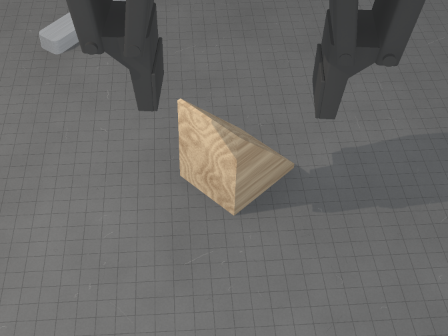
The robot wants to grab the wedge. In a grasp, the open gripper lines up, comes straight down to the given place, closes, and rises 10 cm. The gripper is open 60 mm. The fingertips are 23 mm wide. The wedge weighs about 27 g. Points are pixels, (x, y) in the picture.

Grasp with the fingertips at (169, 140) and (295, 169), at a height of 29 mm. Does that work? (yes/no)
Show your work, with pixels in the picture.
Way in: clear.
The fingers overlap it by 20 mm from their tips.
Width at the pads: 42 mm
Once gripped, the pads press on it about 10° from head-on.
Weight: about 27 g
Center of mass: (229, 154), 12 mm horizontally from the middle of where it's gripped
The pads can hold that.
Answer: yes
